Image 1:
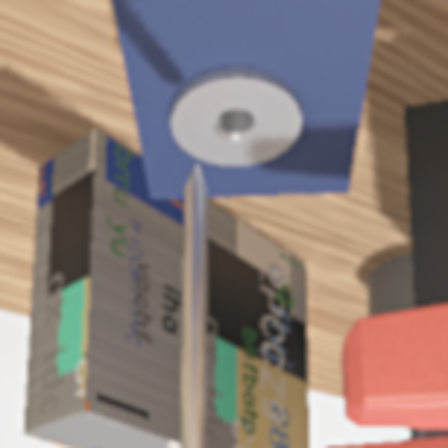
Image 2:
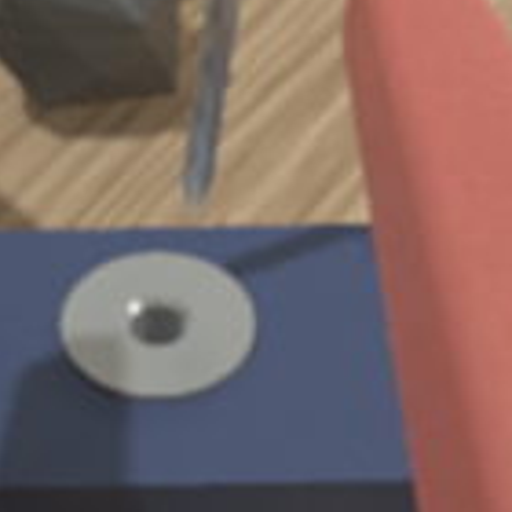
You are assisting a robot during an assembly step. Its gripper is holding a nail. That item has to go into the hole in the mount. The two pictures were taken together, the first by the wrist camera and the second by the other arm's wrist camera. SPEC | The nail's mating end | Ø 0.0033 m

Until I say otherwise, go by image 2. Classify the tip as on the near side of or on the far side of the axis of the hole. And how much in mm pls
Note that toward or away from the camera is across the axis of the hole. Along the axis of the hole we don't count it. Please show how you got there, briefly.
Image 2: tip at (191, 213), hole at (157, 320)
Image 1: tip at (196, 164), hole at (236, 125)
Let g be the gap along the axis, d the offset away from image 2's camera, and s the offset to the right in image 2
s ≈ 3.6 mm
In image 2 it looks 10.8 mm out along the axis: 0.69 g + 0.72 d - 0.01 s = 10.8
In image 1 it looks -5.9 mm across the axis (right is positive): -1.0 d = -5.9
Solving: g = 9.5 mm, d = 5.9 mm
So: Far side, 5.9 mm
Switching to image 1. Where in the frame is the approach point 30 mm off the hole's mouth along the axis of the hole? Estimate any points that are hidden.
(236, 301)
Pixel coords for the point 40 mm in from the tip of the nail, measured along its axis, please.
(193, 404)
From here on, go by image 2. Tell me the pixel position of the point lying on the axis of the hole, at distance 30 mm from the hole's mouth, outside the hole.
(154, 92)
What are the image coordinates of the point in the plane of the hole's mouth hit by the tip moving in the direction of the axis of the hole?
(191, 279)
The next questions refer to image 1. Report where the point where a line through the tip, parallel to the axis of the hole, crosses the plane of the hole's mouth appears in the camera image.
(196, 109)
